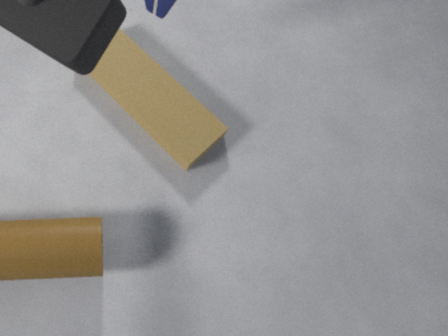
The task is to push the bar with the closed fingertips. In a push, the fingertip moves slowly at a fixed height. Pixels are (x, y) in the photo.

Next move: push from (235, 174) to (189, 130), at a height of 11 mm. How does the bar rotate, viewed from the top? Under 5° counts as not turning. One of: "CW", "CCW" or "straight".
straight
